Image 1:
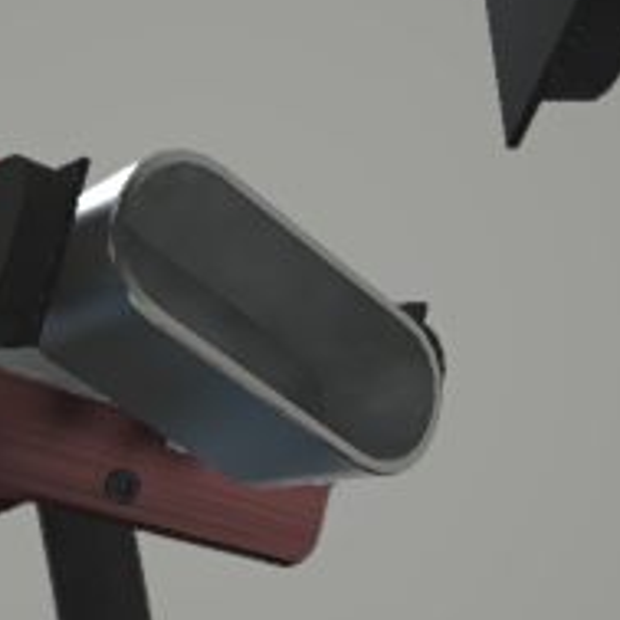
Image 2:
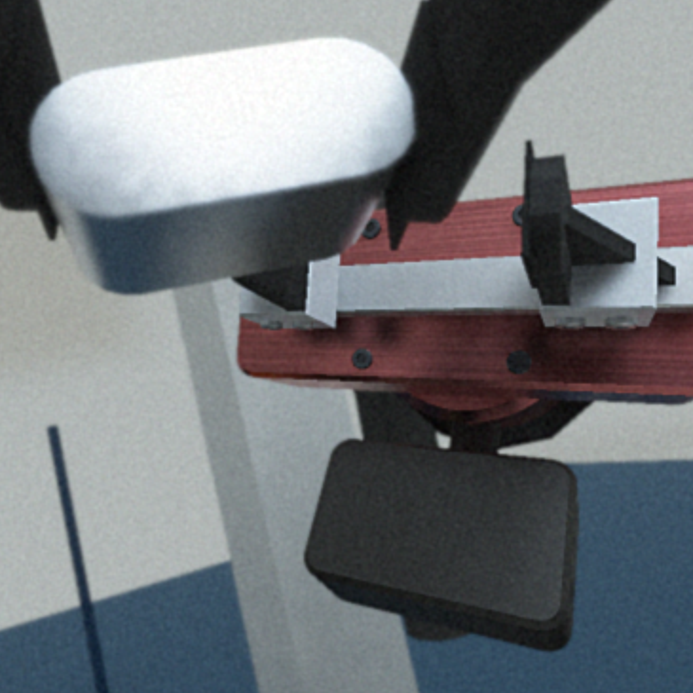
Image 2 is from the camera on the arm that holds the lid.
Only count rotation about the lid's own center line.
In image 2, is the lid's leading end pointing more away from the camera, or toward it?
Away
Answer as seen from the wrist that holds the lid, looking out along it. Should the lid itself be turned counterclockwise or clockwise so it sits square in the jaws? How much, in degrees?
Clockwise, 15°
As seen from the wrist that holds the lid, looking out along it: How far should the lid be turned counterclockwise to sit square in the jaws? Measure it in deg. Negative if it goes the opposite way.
-15
